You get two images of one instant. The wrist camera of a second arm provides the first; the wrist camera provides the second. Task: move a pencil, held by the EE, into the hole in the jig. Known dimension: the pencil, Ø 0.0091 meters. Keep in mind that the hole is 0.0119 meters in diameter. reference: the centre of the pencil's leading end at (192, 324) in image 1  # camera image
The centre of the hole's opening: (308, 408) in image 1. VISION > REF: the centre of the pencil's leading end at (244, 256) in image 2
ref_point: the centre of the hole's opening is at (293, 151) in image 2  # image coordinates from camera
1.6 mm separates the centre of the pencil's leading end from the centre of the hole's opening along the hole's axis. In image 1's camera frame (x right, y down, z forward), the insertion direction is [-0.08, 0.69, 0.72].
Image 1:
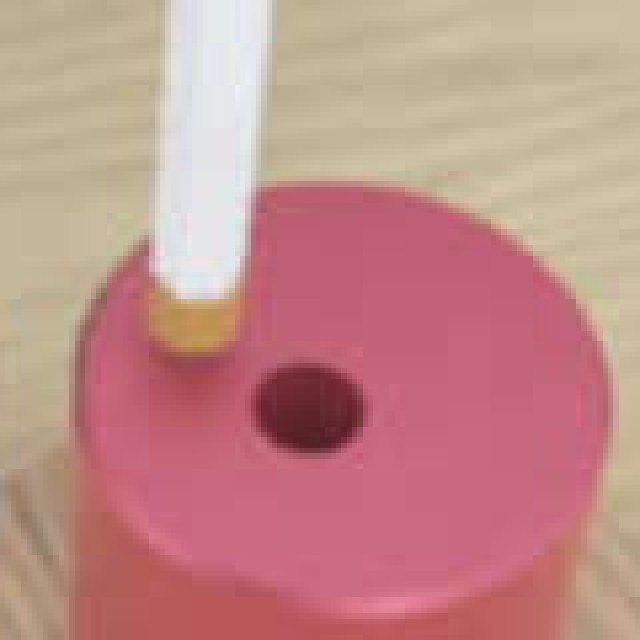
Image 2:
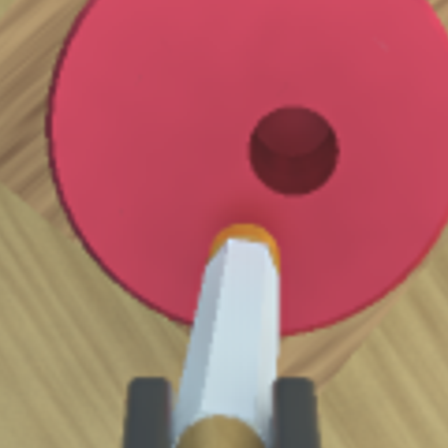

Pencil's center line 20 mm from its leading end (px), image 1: (203, 196)
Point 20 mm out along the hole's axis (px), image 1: (323, 283)
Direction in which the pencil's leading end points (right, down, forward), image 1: [-0.09, 0.69, 0.72]
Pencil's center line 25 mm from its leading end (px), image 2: (239, 302)
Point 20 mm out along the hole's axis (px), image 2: (294, 178)
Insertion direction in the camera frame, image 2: [0.04, -0.04, 1.00]
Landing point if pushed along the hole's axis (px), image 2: (244, 253)
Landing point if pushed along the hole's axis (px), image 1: (192, 334)
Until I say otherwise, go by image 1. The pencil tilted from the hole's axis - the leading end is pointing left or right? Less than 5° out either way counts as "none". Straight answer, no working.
none
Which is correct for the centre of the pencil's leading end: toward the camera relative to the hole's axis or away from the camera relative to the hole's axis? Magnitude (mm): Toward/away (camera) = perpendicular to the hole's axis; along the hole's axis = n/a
8 mm away
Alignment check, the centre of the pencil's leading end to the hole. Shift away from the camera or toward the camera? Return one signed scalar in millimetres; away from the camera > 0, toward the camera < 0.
-8
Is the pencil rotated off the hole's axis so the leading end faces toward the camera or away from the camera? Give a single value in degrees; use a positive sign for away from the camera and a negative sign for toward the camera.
0
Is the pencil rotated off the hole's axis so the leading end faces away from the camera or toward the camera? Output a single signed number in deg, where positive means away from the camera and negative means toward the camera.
0
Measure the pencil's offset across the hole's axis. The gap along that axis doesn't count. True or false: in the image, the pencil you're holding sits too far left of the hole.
True
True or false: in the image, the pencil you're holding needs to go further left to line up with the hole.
False
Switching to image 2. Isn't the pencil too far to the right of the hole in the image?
No
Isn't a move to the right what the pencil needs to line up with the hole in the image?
Yes
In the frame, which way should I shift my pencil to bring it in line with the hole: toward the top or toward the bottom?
top
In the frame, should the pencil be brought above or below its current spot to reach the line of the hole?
Above
